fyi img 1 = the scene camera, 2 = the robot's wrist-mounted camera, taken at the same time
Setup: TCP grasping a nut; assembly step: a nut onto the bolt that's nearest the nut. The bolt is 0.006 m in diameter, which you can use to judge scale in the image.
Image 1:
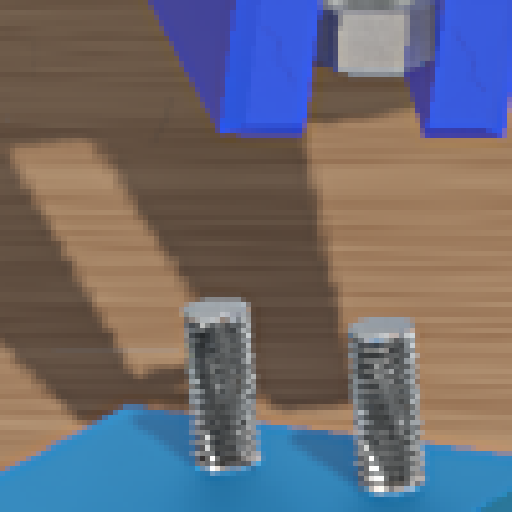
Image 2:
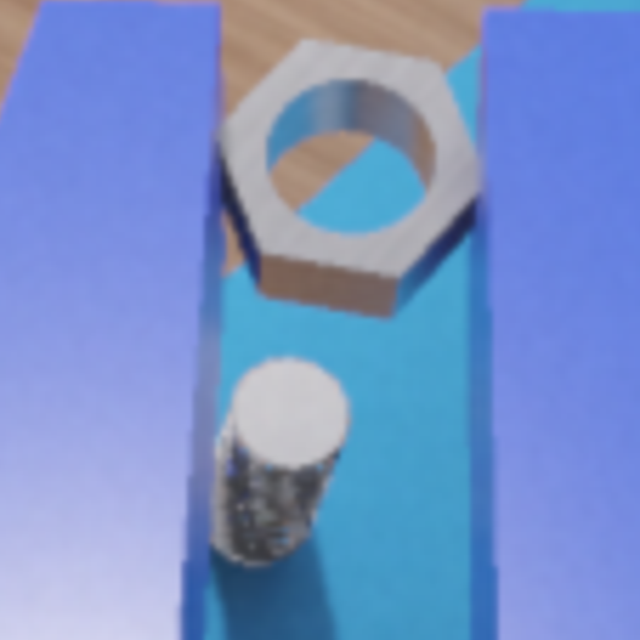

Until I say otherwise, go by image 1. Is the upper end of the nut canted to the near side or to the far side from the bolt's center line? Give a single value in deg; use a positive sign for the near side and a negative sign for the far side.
-2
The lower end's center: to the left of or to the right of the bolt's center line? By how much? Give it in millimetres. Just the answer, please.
Right, 0.8 mm
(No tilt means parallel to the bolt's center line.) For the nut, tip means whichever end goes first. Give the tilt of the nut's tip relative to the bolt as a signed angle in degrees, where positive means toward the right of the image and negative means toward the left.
-5°
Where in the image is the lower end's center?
(370, 62)
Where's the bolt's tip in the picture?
(380, 325)
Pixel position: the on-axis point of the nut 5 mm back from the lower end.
(371, 3)
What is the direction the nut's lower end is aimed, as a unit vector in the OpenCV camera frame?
[0.01, 0.96, 0.28]
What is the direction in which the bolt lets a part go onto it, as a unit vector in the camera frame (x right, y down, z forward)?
[0.10, 0.94, 0.31]
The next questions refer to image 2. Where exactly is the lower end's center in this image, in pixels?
(344, 206)
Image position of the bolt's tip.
(291, 413)
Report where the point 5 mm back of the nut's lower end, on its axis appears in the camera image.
(350, 156)
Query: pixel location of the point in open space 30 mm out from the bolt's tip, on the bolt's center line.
(387, 138)
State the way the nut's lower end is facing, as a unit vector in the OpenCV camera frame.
[-0.05, 0.40, 0.92]
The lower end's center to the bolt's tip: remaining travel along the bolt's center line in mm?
23.3 mm
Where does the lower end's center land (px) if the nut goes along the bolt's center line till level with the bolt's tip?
(275, 410)
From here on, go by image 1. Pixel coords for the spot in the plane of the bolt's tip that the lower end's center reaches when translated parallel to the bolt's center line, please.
(389, 325)
